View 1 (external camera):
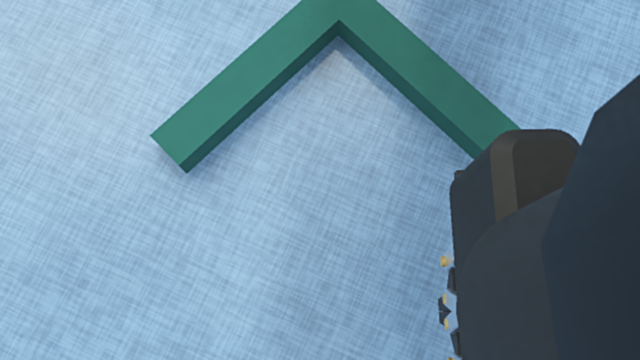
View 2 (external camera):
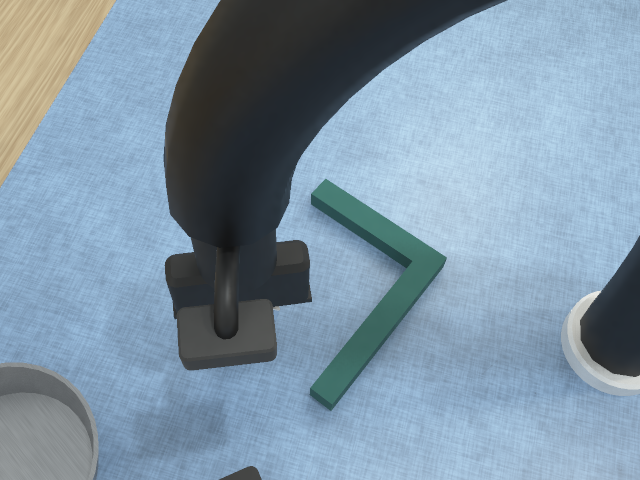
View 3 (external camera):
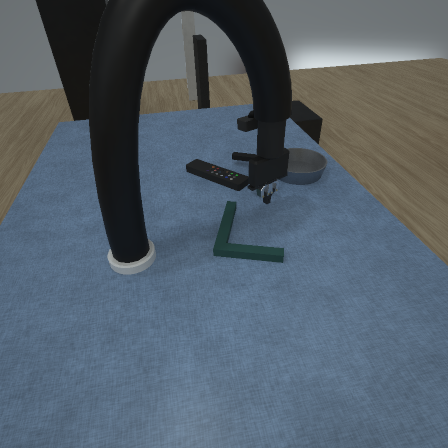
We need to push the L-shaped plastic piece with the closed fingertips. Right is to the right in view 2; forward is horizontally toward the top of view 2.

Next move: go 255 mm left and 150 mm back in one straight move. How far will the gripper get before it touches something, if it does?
About 117 mm
